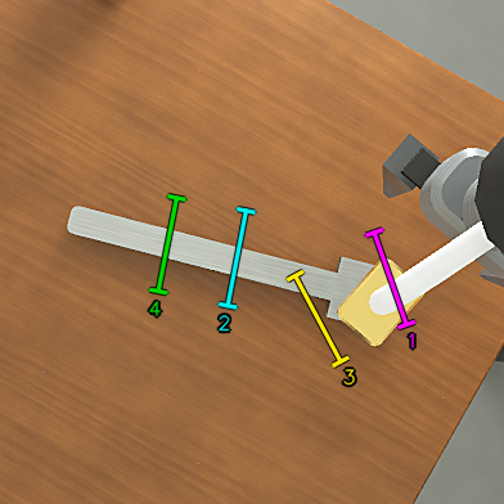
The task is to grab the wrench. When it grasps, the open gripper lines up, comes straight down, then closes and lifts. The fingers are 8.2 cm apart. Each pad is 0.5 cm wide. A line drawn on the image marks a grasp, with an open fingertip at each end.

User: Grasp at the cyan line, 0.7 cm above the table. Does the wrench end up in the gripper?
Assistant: Yes.
